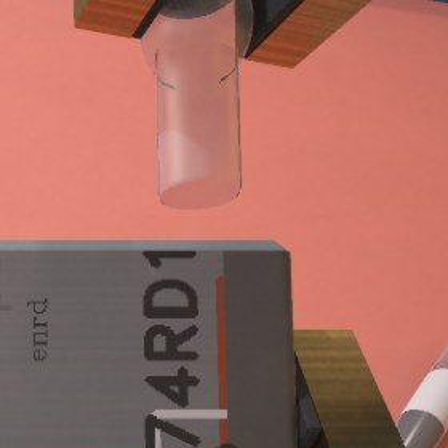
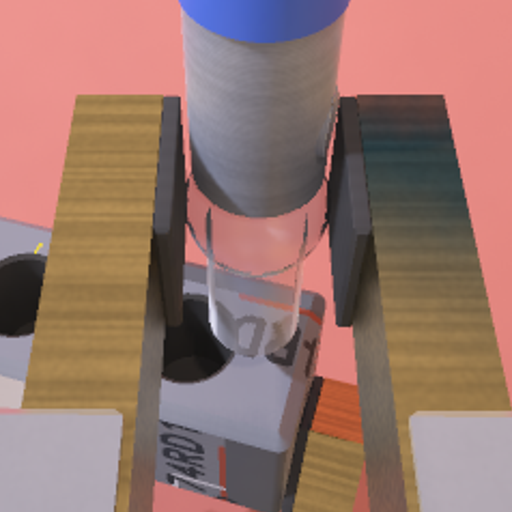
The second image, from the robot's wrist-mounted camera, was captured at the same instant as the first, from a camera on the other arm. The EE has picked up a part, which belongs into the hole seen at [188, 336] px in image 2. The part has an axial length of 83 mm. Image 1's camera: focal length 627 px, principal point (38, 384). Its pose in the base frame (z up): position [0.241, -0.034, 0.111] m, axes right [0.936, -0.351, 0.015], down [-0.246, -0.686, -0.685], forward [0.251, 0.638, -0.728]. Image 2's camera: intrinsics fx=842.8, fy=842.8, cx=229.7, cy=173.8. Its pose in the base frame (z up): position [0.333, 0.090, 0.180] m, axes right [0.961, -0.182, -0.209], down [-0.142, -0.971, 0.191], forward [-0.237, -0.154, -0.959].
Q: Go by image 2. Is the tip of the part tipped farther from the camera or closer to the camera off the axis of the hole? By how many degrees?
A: 0°

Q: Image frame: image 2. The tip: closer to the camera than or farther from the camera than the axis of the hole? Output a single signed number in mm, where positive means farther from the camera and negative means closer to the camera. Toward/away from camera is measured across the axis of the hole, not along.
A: -4

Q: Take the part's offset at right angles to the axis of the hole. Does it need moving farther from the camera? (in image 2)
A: Yes.
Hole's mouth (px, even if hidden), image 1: (132, 262)
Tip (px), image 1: (199, 195)
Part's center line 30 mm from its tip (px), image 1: (195, 28)
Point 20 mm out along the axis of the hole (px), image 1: (130, 148)
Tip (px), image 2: (253, 318)
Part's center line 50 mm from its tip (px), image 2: (260, 94)
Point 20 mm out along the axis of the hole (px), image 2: (182, 273)
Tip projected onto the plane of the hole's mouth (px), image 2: (252, 353)
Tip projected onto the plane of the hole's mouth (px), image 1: (200, 262)

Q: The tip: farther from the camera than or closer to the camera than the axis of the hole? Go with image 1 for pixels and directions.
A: Farther

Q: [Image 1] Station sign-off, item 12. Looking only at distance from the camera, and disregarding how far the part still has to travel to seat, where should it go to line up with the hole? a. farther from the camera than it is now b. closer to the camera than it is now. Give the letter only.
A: b
